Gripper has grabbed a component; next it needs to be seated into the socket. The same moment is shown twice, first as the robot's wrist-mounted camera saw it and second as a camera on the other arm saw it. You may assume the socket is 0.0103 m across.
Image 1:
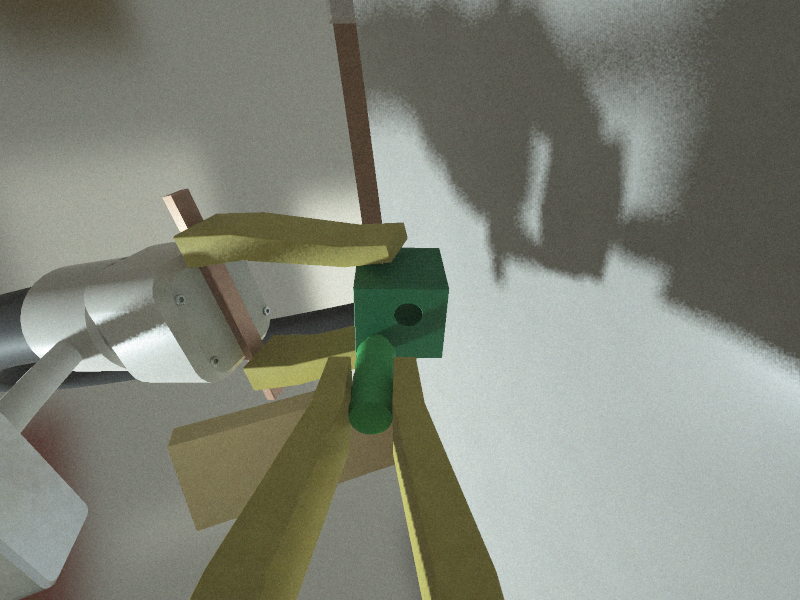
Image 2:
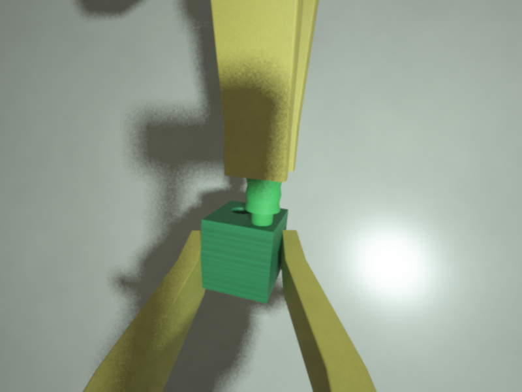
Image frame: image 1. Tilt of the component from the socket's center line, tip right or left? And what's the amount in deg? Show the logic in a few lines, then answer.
Tip at (377, 344)
30 mm back along its center line: (372, 401)
If it were straight, that would be at (375, 402)
The difference has a component of 3.1 px left
At about 3.08 px/mm, that's 3.1 / 3.08 = 1.0 mm
Its rear end leans asin(1.0 / 30) = 2° that way, so its tip points right
Answer: Right, 2 degrees
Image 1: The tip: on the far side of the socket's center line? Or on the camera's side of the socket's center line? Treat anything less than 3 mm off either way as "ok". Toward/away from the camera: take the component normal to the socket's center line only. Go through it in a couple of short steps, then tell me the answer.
Image 1: tip at (377, 344), socket at (408, 315)
Image 2: tip at (261, 222), socket at (241, 210)
Let g be the gap along the axis, d the offset away from image 1's camera, and s the offset to the right in image 1
s ≈ -12.1 mm
In image 1 it looks 10.3 mm out along the axis: 0.57 g + 0.82 d + 0.06 s = 10.3
In image 2 it looks -4.5 mm out along the axis: 0.95 g - 0.09 d + 0.3 s = -4.5
Solving: g = 0.3 mm, d = 13.2 mm
Answer: Far side
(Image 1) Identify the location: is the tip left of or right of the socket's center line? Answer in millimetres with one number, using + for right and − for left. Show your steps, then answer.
Tip at (377, 344), socket at (408, 315)
Gap along the axis ≈ 0.3 mm
Pushed straight in, it lands at (377, 343)
Its miss has a component of 31.8 px left
Scale that way ≈ 2.64 px/mm
Offset = 31.8 / 2.64 = 12.0 mm
Answer: -12.0
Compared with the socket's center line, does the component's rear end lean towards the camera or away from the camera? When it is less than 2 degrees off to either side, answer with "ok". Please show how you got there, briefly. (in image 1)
Tip at (377, 344)
30 mm back along its center line: (372, 401)
If it were straight, that would be at (375, 402)
The difference has a component of 0.9 px towards the camera
At about 2.18 px/mm, that's 0.9 / 2.18 = 0.4 mm
Its rear end leans asin(0.4 / 30) = 1° that way, so its tip points away from the camera
Answer: ok
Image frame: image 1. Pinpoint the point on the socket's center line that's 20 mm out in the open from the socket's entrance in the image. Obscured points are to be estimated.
(411, 349)
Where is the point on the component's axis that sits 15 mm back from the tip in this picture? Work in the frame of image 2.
(263, 189)
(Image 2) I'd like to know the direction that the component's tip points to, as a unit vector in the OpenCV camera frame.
[-0.06, 0.96, 0.28]
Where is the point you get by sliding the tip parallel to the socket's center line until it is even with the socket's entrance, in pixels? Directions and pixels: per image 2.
(261, 222)
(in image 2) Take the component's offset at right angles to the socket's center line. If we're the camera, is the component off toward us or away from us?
toward us
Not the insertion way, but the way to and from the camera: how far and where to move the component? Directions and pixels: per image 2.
15.0 mm farther from the camera
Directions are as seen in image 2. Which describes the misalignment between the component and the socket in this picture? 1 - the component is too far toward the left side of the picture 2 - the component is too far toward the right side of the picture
2
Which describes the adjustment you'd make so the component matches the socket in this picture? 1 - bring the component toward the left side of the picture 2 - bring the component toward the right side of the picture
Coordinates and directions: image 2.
1
